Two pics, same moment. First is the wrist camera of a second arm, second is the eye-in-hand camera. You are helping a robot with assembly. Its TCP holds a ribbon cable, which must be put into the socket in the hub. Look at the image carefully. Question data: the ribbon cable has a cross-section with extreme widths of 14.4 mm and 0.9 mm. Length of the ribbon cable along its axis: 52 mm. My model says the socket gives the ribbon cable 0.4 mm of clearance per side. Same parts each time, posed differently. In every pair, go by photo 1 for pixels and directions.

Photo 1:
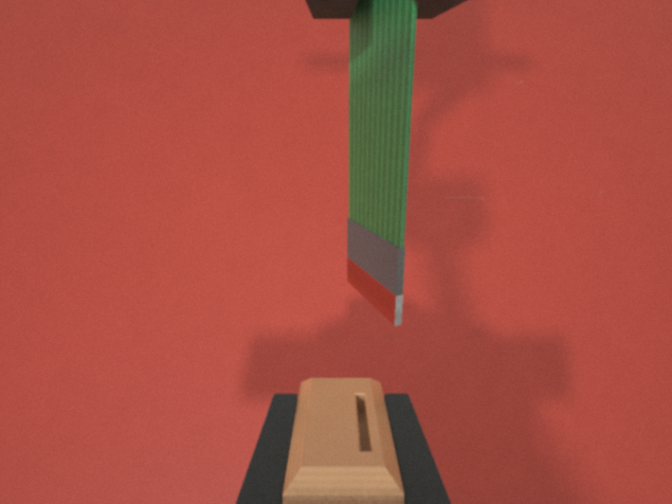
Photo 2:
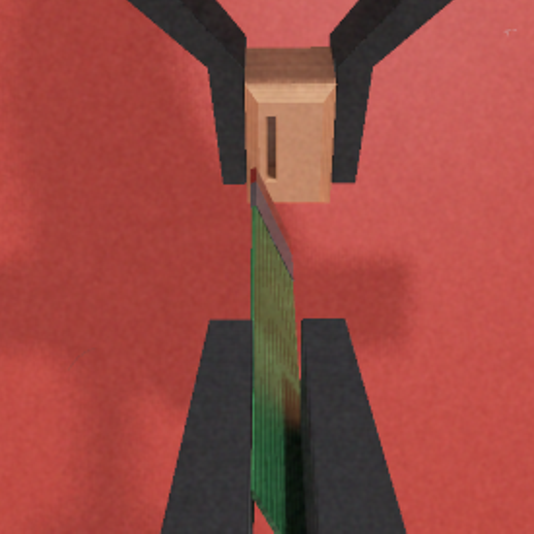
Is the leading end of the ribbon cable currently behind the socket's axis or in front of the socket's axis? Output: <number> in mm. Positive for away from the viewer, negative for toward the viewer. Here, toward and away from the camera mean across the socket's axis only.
-8

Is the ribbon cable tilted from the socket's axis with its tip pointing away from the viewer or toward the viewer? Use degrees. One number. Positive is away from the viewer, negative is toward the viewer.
+7.7

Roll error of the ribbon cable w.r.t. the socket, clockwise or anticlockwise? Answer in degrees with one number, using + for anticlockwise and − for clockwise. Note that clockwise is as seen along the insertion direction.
+21.8

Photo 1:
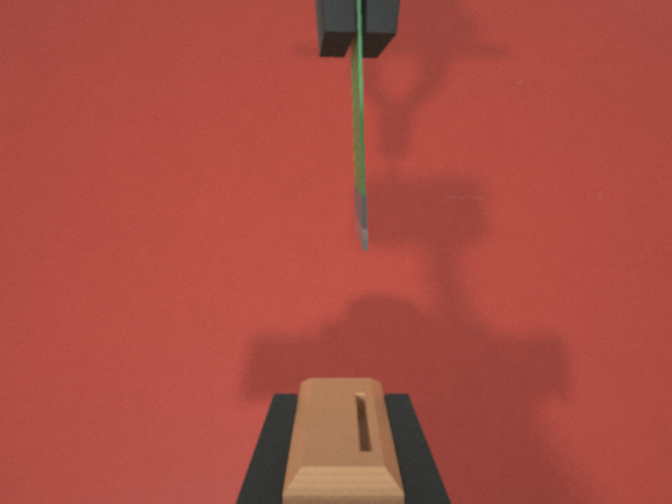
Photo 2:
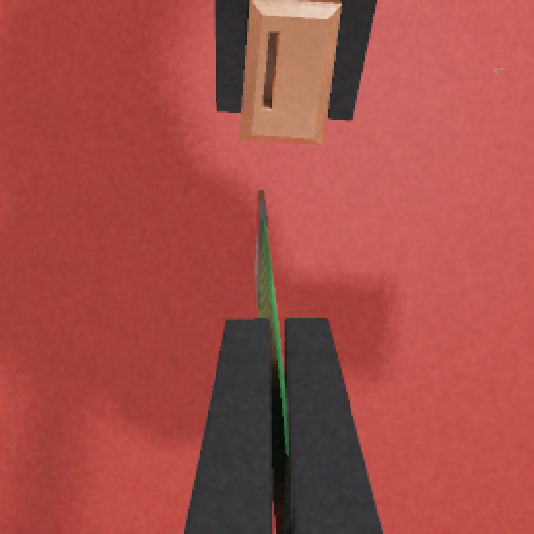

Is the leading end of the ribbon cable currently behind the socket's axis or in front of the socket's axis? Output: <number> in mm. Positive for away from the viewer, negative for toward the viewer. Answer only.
+17

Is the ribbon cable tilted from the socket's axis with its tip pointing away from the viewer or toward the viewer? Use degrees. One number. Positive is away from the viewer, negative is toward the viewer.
+5.1

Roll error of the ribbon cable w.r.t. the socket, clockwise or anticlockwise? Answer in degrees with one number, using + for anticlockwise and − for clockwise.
+2.3

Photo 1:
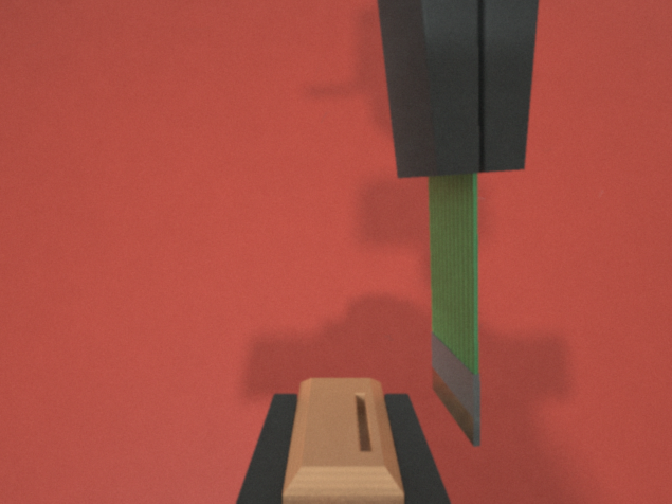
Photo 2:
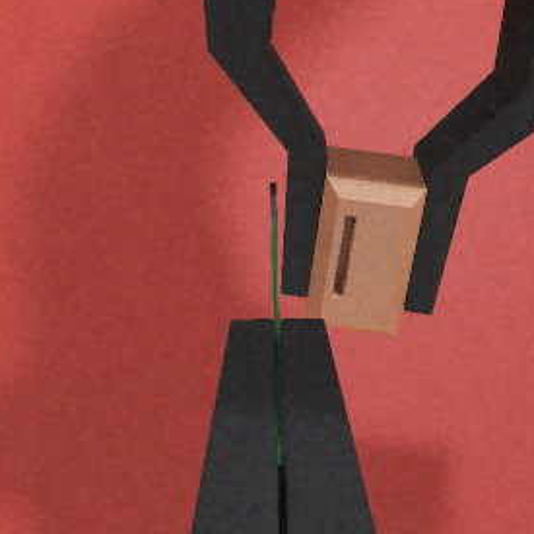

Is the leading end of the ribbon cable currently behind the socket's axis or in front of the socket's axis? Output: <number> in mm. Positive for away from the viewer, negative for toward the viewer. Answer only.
-5

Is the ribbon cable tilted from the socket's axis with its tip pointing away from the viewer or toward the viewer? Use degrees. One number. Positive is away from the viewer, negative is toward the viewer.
-1.0

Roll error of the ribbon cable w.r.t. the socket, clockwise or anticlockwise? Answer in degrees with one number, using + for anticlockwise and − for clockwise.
+7.0
